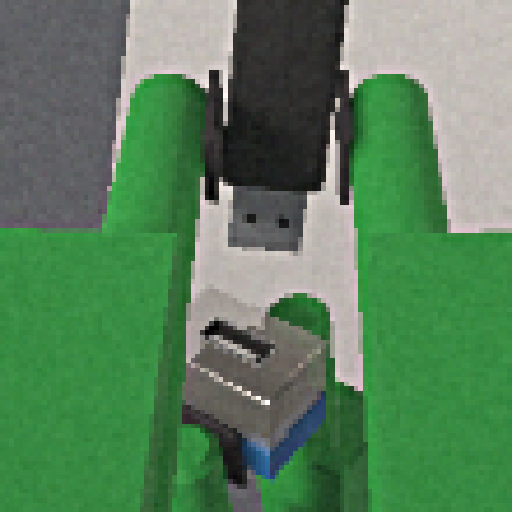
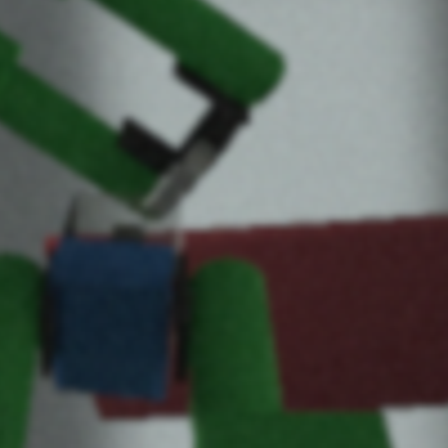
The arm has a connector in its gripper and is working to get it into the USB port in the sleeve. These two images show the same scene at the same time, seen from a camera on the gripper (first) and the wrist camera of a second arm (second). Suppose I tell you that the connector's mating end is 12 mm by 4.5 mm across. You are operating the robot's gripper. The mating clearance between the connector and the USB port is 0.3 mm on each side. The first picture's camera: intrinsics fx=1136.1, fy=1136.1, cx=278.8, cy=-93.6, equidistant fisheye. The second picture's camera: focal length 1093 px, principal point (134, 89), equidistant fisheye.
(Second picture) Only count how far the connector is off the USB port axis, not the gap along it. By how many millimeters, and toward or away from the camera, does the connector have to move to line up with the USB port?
2.8 mm away from the camera.

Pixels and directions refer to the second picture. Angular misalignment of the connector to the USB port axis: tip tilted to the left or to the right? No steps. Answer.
left

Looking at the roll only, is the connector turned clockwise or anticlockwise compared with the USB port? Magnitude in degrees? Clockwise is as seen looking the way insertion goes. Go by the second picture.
33 degrees anticlockwise

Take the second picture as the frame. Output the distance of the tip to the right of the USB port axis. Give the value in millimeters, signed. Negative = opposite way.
5.3

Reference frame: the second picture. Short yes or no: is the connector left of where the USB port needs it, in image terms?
No
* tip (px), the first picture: (263, 243)
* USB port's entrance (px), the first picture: (237, 341)
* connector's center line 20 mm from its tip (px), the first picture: (276, 135)
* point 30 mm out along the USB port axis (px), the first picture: (231, 212)
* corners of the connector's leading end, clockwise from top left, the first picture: (228, 233), (299, 240), (300, 254), (226, 247)
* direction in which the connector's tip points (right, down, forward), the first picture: [-0.11, 0.97, 0.24]
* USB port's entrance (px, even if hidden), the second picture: (128, 257)
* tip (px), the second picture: (172, 191)
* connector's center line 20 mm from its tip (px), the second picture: (203, 146)
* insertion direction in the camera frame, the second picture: [-0.12, 0.42, -0.90]
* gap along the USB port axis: 20.0 mm
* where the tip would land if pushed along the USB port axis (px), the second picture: (161, 250)
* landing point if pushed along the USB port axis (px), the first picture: (265, 326)
